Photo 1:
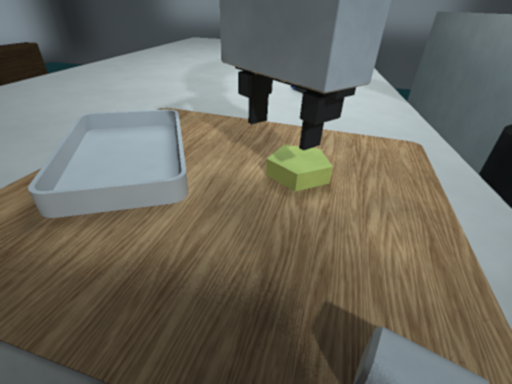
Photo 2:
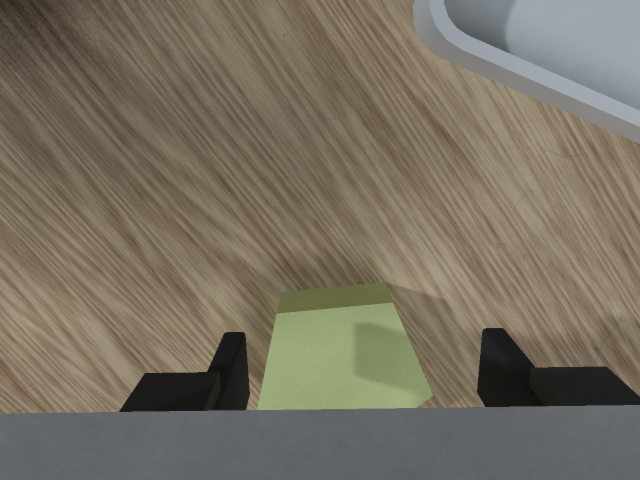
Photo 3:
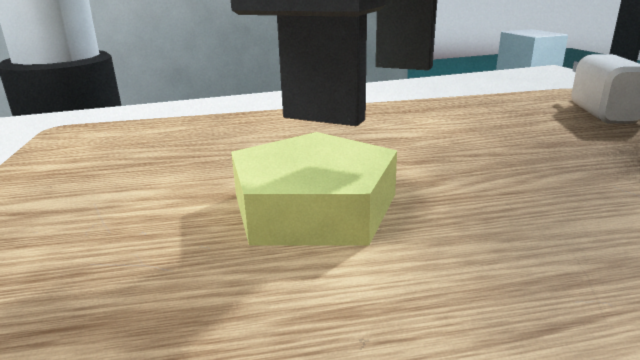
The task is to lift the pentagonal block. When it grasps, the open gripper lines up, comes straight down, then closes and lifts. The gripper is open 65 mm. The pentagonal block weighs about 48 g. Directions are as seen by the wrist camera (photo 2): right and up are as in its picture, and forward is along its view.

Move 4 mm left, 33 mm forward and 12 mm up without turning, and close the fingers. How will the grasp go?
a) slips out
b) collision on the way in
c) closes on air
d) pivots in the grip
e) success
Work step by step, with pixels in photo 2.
Open fingertips: (250, 305) and (433, 302)
Their height above the table: 14 mm
Way in: clear.
The fingers overlap it by 5 mm from their tips.
Width at the pads: 46 mm
Once gripped, the pads press on it about 20° from head-on.
Weight: about 48 g
Center of mass: (340, 363), 23 mm horizontally from the middle of where it's gripped
The pads can hold that.
Answer: e

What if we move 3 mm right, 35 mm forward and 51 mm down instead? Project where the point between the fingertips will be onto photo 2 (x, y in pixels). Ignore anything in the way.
(363, 478)

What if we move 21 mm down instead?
(363, 437)

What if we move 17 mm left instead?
(302, 363)

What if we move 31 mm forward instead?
(354, 338)

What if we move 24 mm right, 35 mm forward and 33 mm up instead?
(420, 243)

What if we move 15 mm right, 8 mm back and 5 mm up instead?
(423, 350)
